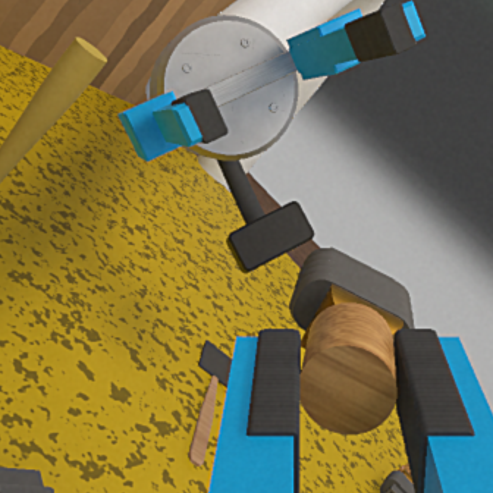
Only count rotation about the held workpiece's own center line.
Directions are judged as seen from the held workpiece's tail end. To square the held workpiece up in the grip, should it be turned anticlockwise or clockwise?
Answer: Anticlockwise
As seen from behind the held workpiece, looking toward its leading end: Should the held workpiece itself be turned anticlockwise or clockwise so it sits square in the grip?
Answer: Anticlockwise
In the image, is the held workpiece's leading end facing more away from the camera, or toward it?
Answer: Away
